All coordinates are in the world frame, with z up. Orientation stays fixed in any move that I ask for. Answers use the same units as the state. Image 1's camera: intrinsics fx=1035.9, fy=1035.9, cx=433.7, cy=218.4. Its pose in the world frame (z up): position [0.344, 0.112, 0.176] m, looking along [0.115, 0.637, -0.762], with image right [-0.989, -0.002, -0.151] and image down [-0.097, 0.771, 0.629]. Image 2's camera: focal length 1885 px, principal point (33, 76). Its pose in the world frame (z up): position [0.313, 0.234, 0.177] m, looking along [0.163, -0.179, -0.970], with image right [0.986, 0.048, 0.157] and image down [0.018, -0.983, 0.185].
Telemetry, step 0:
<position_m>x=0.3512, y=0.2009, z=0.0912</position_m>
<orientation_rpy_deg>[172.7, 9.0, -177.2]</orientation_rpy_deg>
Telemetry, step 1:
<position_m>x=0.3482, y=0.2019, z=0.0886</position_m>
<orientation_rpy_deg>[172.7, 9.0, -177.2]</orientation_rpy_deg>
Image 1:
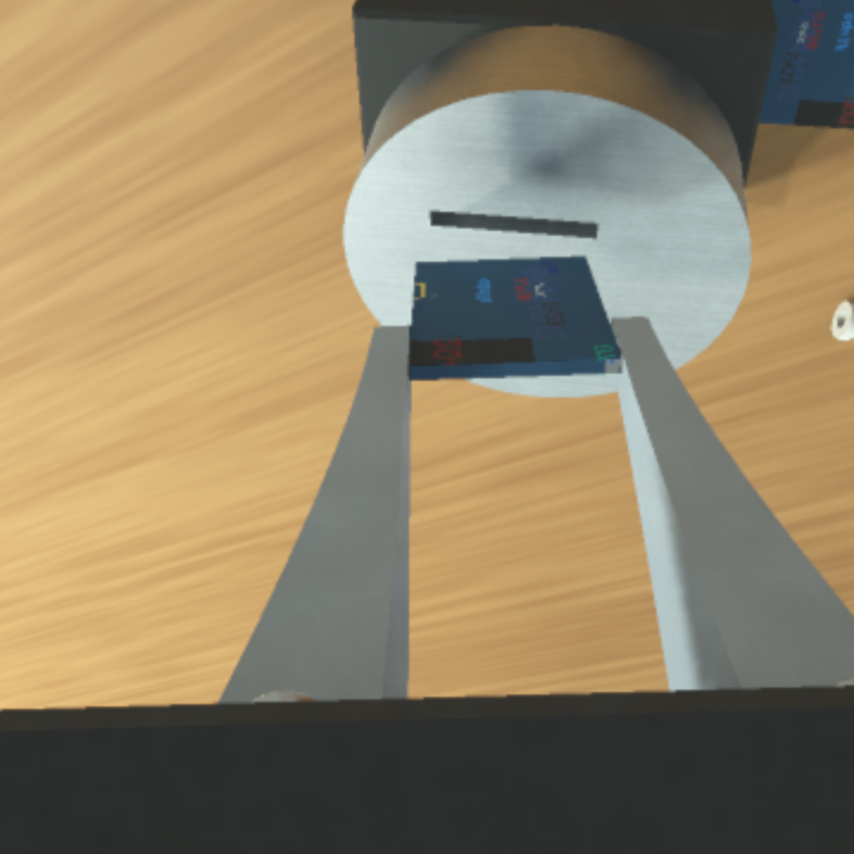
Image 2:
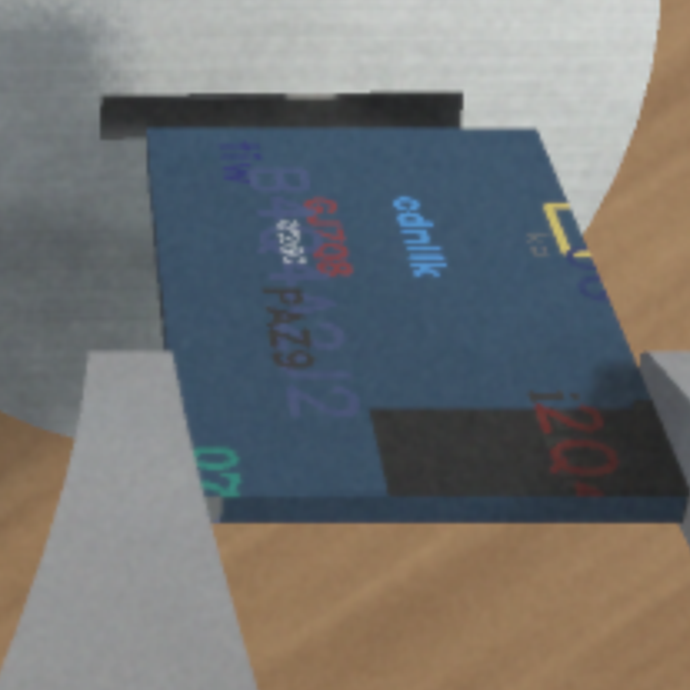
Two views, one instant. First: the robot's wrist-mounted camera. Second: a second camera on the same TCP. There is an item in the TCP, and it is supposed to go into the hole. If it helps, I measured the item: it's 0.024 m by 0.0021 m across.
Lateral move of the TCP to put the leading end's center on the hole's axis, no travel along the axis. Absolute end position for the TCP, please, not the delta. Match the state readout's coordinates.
x=0.3473, y=0.2017, z=0.0886
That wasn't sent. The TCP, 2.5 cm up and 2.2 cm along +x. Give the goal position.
x=0.3702, y=0.2019, z=0.1136
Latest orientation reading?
[172.7, 9.0, -177.2]
